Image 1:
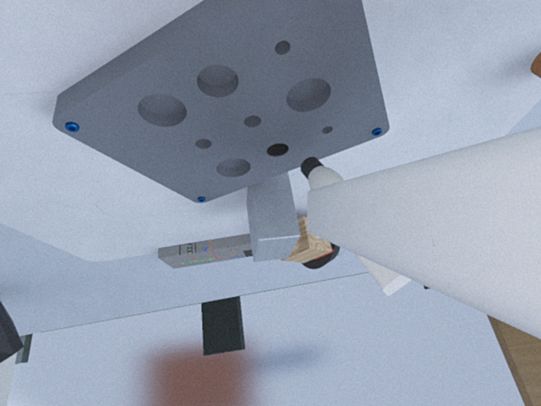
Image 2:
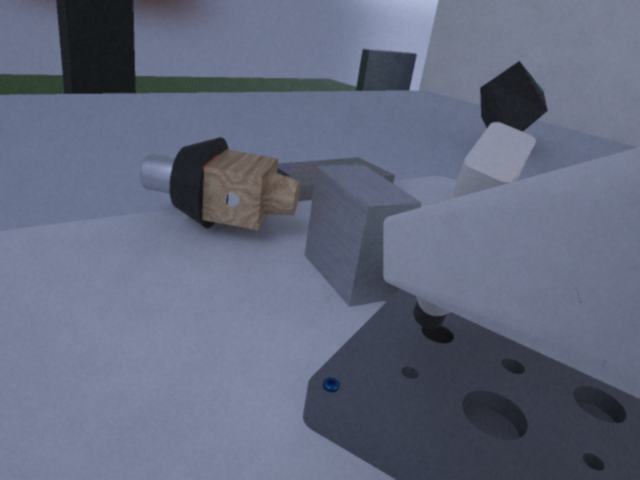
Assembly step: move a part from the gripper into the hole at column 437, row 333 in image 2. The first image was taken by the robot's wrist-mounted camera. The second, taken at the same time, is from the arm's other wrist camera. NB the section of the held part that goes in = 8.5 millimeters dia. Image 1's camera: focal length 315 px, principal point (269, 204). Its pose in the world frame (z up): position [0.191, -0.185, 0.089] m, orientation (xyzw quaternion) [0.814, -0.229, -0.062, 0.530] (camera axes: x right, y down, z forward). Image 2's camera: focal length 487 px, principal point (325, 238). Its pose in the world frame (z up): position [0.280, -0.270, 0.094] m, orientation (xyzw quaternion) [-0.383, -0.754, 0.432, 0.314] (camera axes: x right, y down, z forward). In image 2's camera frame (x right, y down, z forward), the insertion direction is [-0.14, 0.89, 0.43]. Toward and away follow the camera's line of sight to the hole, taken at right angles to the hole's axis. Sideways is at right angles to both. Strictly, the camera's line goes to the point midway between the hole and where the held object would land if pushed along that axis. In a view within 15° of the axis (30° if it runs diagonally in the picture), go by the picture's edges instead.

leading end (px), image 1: (309, 165)
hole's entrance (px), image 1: (277, 150)
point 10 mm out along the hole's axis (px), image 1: (281, 169)
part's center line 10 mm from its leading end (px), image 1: (321, 179)
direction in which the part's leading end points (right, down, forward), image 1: [-0.41, -0.64, 0.66]
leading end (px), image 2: (428, 315)
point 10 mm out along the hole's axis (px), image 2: (445, 305)
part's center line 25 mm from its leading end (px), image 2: (452, 260)
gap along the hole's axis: 11.5 mm
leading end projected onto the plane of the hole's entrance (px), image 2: (418, 349)
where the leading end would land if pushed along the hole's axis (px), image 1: (303, 142)
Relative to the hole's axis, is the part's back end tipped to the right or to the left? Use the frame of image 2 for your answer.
right
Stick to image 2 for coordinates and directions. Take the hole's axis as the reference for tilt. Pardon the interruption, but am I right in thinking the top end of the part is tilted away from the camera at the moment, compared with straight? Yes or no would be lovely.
No
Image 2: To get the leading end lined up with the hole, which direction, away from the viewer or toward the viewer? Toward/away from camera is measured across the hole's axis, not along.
away
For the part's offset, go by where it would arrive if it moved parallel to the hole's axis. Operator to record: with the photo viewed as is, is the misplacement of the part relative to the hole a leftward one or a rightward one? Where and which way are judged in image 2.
Leftward
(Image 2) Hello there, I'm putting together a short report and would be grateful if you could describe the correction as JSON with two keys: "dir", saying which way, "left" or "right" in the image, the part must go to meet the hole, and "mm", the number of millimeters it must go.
{"dir": "right", "mm": 3.8}
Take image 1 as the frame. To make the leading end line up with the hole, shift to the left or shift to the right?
left
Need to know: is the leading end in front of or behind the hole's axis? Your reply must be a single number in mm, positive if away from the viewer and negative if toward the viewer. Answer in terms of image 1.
-1.6
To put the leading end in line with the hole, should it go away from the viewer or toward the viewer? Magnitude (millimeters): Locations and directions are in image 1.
away, 1.6 mm
